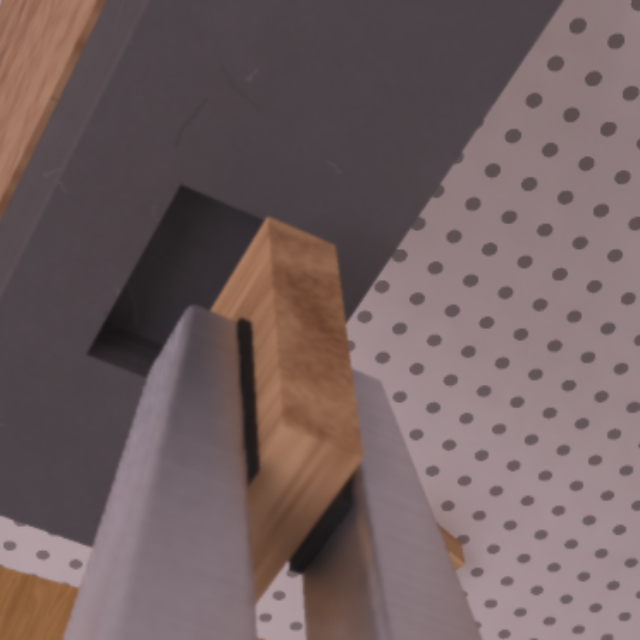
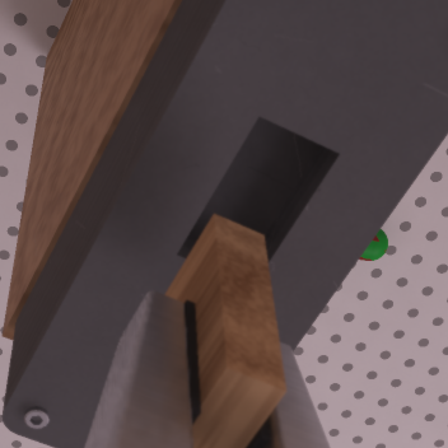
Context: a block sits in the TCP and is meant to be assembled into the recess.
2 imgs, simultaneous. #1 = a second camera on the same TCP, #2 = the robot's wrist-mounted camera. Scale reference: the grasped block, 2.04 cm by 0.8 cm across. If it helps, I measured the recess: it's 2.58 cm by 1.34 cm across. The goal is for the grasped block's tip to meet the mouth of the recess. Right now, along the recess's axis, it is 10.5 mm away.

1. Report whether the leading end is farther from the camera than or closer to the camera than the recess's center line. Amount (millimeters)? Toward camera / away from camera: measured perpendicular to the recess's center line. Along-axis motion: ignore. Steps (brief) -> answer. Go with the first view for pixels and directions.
The first view: leading end at (256, 303), recess at (184, 294)
The second view: leading end at (205, 278), recess at (255, 205)
Let g be the gap along the axis, d the offset away from the first view's camera, and s the offset to the right in the first view
s ≈ 8.0 mm
In the first view it looks 1.0 mm out along the axis: 0.56 g + 0.83 d - 0.03 s = 1.0
In the second view it looks 9.3 mm out along the axis: 0.51 g - 0.85 d - 0.12 s = 9.3
Solving: g = 10.6 mm, d = -5.7 mm
Answer: 5.7 mm closer
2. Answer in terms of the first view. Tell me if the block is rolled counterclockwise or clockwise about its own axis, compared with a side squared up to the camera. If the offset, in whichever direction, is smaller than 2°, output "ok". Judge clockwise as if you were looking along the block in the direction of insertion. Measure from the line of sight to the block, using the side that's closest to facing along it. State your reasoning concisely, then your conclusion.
Across its leading end, its midline runs from (223, 289) to (288, 316)
Square to the camera, that would run from (219, 305) to (293, 301)
So it's rolled about 31° clockwise
Answer: Clockwise
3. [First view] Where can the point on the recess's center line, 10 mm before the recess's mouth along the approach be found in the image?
(184, 345)
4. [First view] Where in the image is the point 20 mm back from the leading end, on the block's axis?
(263, 419)
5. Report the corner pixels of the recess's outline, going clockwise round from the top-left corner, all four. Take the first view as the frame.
(180, 184), (288, 230), (187, 393), (86, 354)
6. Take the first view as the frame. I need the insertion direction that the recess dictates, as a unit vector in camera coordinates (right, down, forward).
[-0.01, -0.63, 0.78]
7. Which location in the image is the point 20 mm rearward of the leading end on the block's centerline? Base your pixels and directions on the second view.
(210, 363)
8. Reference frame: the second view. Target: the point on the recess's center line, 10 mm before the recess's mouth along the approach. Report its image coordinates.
(260, 241)
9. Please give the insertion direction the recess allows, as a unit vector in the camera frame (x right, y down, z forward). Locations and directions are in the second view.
[-0.01, -0.63, 0.78]
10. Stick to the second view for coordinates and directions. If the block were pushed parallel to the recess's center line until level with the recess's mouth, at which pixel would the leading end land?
(202, 239)
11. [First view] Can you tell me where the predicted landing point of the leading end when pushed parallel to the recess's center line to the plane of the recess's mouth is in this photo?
(253, 250)
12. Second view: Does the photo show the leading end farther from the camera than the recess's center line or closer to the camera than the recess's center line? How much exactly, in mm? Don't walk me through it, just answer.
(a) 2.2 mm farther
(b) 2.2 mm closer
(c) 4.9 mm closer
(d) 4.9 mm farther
d
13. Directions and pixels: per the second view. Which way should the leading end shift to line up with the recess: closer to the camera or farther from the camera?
Closer
